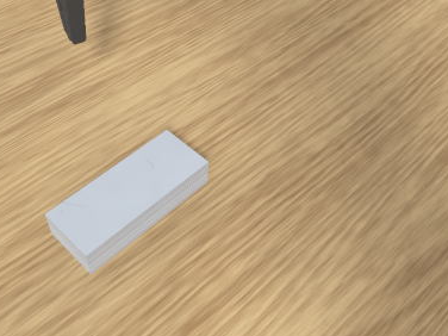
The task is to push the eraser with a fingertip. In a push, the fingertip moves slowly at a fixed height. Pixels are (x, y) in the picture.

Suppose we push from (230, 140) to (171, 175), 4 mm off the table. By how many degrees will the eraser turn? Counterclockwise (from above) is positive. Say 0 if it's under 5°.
0

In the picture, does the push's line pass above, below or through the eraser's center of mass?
Through it

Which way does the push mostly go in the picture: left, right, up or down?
left
